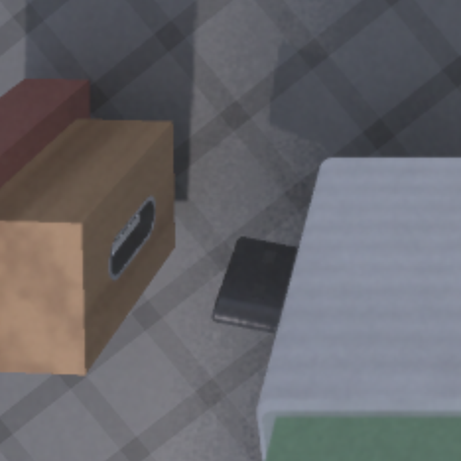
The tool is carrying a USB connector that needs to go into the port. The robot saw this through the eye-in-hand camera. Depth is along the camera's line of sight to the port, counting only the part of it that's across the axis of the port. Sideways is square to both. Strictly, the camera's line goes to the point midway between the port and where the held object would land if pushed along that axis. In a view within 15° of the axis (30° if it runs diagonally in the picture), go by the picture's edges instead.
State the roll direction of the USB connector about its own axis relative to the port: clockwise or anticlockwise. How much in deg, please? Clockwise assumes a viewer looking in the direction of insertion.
16.4° anticlockwise
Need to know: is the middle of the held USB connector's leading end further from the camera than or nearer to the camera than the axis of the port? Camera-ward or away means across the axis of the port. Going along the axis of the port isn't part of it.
Further
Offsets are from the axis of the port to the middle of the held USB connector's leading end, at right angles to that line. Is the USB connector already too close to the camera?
No
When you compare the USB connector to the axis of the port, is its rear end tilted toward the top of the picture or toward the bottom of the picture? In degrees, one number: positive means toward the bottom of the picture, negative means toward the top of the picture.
+8.3
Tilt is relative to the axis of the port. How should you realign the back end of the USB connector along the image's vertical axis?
Tilt it up
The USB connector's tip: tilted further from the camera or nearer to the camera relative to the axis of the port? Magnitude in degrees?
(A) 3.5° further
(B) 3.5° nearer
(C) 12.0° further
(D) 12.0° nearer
D
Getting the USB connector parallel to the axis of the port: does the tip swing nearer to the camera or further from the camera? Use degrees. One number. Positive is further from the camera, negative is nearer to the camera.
+12.0
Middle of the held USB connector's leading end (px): (225, 276)
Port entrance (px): (133, 236)
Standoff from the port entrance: 8.1 mm
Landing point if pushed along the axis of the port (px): (136, 274)
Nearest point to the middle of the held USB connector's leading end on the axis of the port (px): (222, 239)
